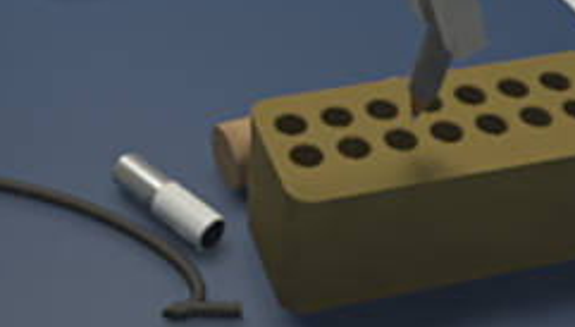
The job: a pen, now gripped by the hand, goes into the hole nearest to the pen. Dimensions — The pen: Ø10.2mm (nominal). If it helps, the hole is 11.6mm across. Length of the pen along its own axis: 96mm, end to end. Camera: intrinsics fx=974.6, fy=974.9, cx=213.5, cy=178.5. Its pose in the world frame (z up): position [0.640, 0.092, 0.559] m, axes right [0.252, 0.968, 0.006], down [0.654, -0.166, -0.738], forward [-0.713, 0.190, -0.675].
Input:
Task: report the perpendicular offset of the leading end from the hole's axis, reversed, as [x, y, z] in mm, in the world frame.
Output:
[-4.3, -0.3, 0.0]

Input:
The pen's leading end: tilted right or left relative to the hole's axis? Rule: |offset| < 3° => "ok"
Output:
left

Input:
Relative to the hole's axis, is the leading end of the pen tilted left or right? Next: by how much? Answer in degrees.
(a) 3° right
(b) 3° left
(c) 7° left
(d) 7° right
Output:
c

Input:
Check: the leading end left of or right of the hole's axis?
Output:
right

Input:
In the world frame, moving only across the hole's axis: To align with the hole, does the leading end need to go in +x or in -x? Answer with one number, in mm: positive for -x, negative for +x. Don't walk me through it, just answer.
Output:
4.3

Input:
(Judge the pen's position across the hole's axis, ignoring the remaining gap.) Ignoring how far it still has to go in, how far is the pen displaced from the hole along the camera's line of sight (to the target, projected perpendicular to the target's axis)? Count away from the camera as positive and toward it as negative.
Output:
-3.6 mm

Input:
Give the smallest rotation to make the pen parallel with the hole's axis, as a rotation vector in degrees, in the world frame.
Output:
[6, -4, 0]
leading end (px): (411, 121)
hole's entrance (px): (401, 138)
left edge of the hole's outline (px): (384, 136)
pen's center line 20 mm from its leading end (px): (428, 74)
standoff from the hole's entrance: 10.7 mm
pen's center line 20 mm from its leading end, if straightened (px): (421, 71)
